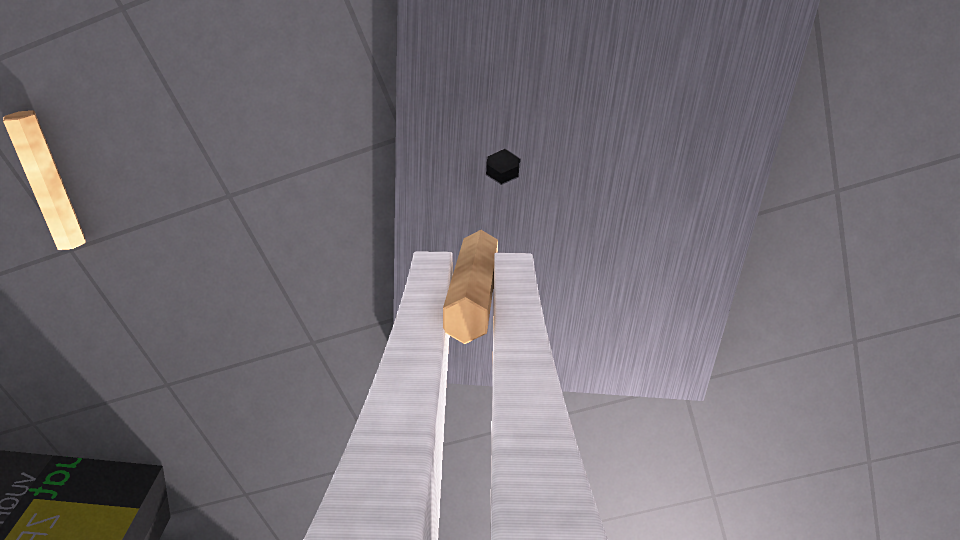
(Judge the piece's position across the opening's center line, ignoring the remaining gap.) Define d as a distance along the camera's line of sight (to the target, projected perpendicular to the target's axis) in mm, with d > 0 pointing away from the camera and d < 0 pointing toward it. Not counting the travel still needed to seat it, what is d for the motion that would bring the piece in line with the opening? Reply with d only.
-2
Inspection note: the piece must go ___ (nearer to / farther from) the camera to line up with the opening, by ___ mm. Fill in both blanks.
Nearer to, 2 mm
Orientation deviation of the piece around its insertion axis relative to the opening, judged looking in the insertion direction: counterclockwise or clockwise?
counterclockwise
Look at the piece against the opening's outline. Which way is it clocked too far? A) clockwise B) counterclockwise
B
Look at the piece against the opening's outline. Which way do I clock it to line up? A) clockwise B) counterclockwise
A
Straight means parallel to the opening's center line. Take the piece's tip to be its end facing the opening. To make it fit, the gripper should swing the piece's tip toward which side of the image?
Left
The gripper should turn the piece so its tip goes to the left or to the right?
So the tip goes to the left.
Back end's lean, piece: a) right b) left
b
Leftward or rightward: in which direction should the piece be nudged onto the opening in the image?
Rightward
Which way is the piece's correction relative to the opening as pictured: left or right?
Right
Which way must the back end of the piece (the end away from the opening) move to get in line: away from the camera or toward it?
Away from the camera
